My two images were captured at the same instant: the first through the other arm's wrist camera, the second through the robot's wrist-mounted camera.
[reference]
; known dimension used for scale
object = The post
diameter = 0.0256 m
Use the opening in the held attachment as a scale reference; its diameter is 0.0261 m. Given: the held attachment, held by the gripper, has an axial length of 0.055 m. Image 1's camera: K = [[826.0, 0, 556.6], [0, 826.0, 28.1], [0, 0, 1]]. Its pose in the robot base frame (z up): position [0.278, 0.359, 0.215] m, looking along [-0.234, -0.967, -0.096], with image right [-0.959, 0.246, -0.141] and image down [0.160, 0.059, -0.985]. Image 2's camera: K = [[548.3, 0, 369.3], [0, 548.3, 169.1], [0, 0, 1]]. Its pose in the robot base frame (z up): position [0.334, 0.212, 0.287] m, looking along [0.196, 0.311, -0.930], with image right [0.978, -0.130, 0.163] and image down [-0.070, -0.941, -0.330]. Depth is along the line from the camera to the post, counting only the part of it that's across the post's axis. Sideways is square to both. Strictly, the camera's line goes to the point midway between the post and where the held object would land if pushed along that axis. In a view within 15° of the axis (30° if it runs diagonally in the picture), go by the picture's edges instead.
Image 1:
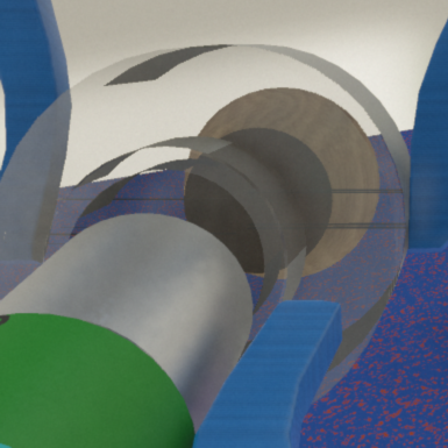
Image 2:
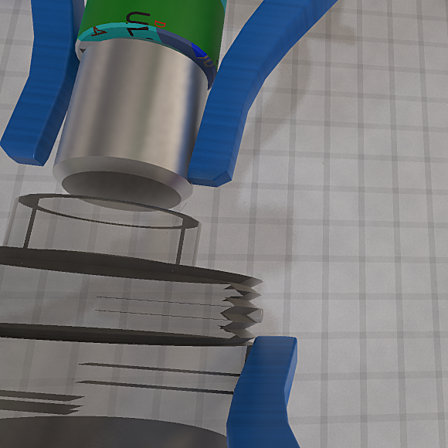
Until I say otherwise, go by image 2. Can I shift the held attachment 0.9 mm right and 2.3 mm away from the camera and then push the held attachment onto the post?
No. Tilt the held attachment's rear end 9° towards the camera, pivoting on its leading end. Then make that move, and guide it straight on.
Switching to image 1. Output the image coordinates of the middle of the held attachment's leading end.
[165, 267]
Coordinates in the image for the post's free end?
[153, 302]
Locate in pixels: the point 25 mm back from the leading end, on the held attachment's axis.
[230, 220]
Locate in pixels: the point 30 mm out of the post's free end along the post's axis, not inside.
[220, 214]
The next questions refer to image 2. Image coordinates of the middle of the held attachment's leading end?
[114, 213]
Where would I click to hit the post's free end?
[123, 193]
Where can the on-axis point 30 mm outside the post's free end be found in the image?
[91, 354]
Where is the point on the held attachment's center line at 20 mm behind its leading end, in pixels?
[91, 324]
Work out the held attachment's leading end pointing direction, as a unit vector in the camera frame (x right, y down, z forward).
[0.07, -0.96, 0.27]
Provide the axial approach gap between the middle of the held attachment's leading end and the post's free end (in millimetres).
5.1
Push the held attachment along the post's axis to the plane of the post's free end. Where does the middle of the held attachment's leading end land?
[119, 188]
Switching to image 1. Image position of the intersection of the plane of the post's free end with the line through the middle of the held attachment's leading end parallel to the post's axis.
[150, 284]
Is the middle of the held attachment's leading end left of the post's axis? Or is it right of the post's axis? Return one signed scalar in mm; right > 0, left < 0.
-1.6
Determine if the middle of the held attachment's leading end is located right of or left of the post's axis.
left
